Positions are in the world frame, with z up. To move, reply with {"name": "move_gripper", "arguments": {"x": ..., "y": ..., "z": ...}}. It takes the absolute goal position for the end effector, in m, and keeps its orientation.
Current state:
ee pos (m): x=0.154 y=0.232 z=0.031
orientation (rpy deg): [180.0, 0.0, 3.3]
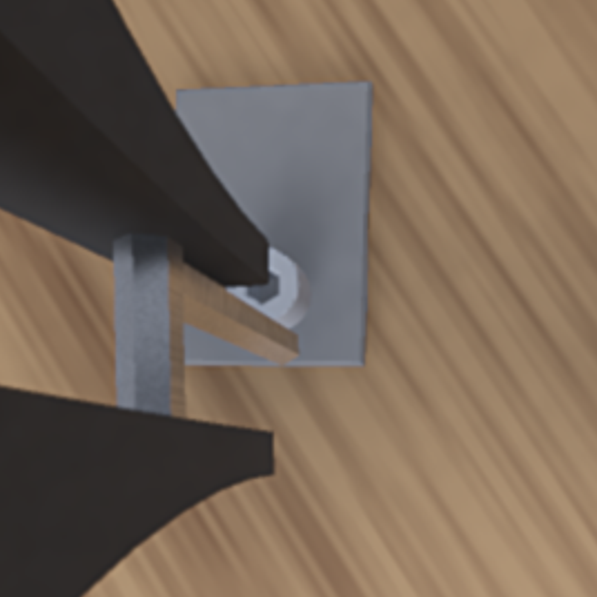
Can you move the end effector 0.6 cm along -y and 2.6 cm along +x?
{"name": "move_gripper", "arguments": {"x": 0.180, "y": 0.226, "z": 0.031}}
